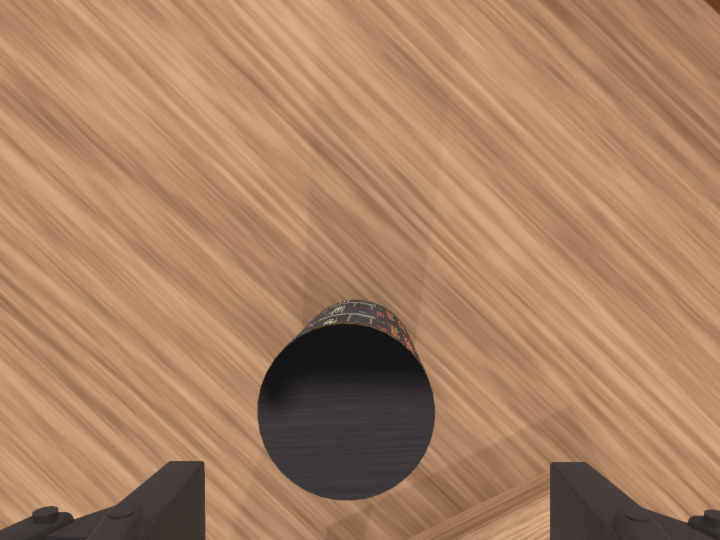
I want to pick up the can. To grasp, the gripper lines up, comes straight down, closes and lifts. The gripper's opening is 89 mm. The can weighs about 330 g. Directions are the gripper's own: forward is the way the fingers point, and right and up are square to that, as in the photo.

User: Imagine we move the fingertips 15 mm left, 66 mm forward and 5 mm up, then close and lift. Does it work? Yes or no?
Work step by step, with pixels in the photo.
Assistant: Open fingertips: (217, 412) and (454, 412)
Their height above the table: 119 mm
Way in: clear.
The fingers overlap it by 3 mm from their tips.
Width at the pads: 65 mm
Once gripped, the pads press on it head-on.
Weight: about 330 g
Center of mass: (352, 377), 1 mm horizontally from the middle of where it's gripped
The pads can hold that.
Answer: Yes

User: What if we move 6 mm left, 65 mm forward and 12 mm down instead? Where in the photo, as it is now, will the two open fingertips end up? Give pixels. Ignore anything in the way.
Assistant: (241, 458) and (479, 458)

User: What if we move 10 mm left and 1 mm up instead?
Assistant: (165, 497) and (509, 499)

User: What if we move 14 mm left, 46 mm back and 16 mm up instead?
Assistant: (51, 520) and (550, 523)

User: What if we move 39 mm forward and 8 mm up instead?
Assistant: (240, 427) and (512, 427)
